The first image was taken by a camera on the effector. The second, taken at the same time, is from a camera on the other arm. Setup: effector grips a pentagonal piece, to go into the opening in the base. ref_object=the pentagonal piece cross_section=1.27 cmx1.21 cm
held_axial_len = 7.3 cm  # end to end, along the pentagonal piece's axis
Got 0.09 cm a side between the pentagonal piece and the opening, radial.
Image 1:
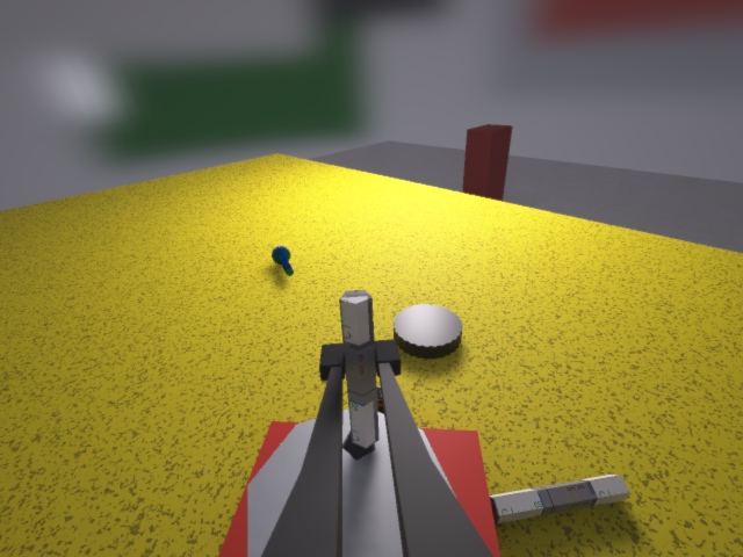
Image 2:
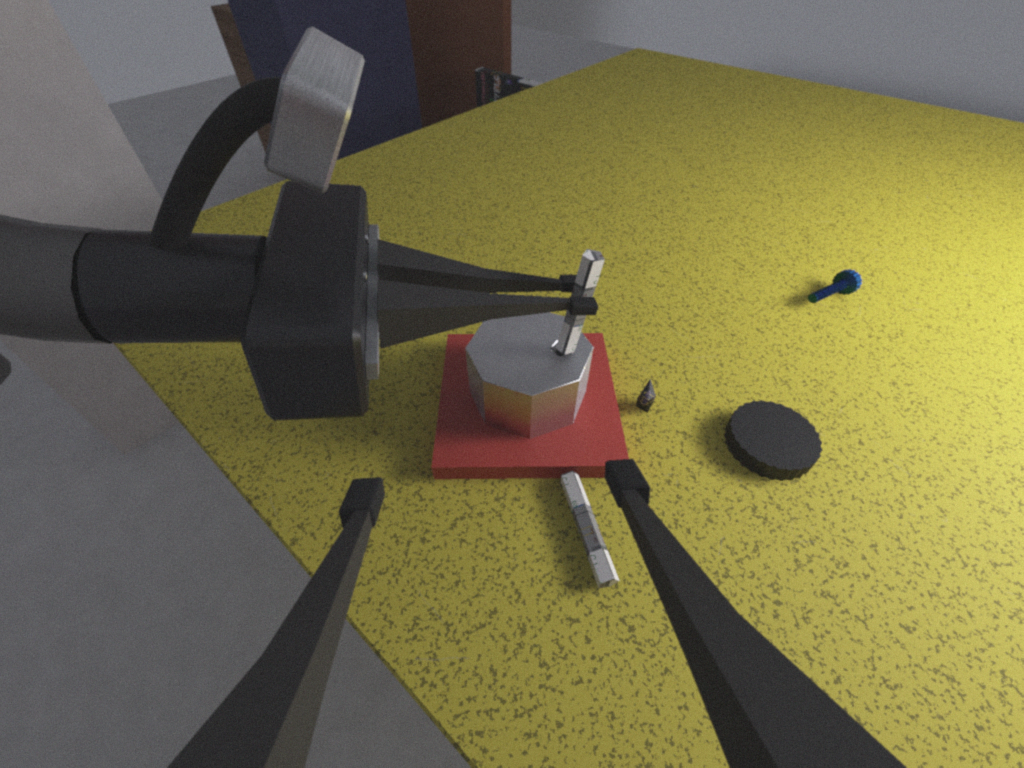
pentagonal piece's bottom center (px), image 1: (365, 437)
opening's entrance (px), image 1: (358, 443)
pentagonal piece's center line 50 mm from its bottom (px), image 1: (359, 346)
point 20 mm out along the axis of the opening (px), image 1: (355, 414)
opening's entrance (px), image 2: (562, 348)
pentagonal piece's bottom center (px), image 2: (564, 348)
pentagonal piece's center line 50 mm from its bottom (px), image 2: (583, 288)
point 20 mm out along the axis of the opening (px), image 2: (564, 325)
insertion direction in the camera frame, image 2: [0.00, 0.67, 0.74]
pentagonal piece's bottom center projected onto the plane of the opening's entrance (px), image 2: (564, 351)
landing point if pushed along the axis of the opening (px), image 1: (365, 440)
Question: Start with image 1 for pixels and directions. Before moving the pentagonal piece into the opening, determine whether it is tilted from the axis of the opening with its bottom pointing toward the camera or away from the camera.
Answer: toward
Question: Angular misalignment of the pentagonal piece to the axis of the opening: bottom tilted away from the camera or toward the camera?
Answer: toward
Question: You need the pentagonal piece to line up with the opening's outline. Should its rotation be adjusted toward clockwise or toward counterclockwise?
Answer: It should be adjusted toward clockwise.
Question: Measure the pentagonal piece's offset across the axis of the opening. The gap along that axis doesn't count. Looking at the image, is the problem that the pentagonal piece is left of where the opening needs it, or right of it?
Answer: It's right of it.
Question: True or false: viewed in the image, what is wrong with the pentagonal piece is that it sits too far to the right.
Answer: True
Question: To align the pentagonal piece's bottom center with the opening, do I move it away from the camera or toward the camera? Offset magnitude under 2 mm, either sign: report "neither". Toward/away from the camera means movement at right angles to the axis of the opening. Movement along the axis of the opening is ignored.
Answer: neither
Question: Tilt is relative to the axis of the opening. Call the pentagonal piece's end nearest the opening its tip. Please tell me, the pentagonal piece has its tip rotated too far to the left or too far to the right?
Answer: Too far to the left.
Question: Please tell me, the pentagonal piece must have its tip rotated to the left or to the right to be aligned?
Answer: To the right.
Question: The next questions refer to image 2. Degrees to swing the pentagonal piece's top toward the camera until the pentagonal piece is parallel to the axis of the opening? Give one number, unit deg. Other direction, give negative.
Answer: +1
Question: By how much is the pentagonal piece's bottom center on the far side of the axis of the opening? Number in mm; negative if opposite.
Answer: -3
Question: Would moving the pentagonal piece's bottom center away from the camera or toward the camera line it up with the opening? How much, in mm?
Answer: away, 3 mm
